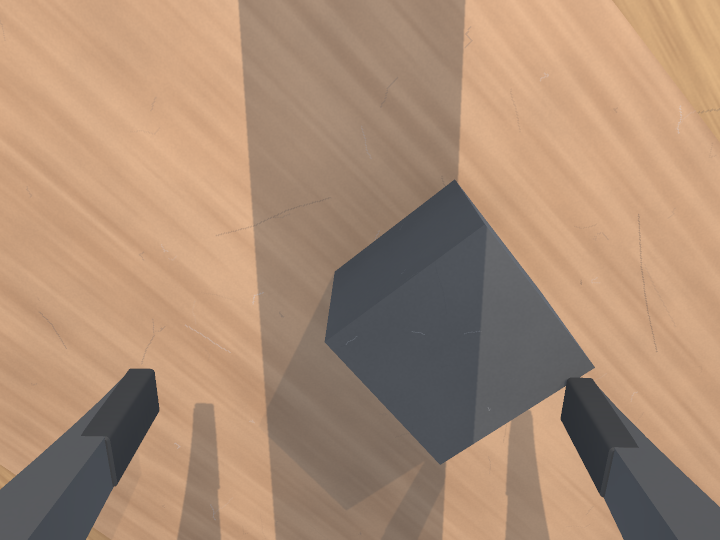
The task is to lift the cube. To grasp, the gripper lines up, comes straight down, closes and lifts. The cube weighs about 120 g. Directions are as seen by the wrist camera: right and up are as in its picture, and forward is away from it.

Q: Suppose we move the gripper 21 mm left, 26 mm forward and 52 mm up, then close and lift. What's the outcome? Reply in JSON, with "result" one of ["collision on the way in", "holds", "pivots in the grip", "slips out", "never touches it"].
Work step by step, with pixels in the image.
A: Open fingertips: [119, 209] and [466, 215]
Their height above the table: 9 mm
Way in: a finger hits the cube at [497, 240].
Answer: {"result": "collision on the way in"}
